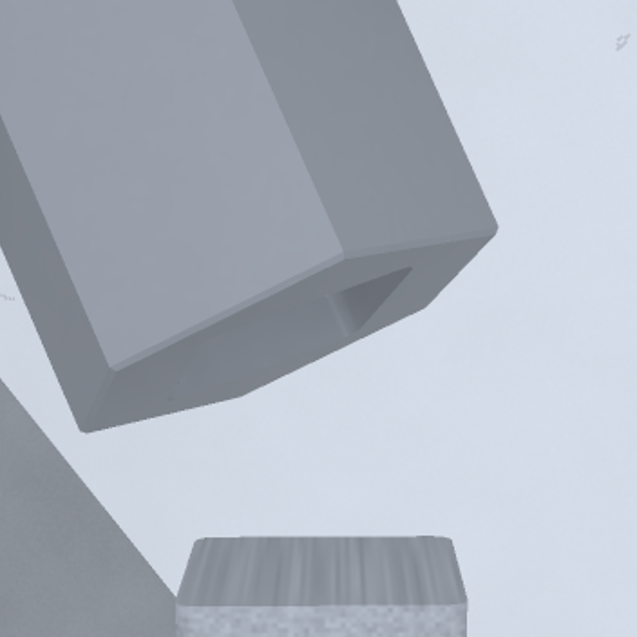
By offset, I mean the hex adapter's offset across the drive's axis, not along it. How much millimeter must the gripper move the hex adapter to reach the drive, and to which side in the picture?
1.8 mm to the right
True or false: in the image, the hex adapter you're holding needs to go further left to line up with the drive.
False
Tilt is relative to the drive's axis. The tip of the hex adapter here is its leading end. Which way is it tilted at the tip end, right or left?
right
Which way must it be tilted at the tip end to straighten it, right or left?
left
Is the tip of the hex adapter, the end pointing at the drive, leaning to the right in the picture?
Yes
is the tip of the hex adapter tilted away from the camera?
no
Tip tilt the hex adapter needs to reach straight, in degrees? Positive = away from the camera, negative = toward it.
+19°
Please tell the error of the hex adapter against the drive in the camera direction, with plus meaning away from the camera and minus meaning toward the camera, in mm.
+22.7 mm
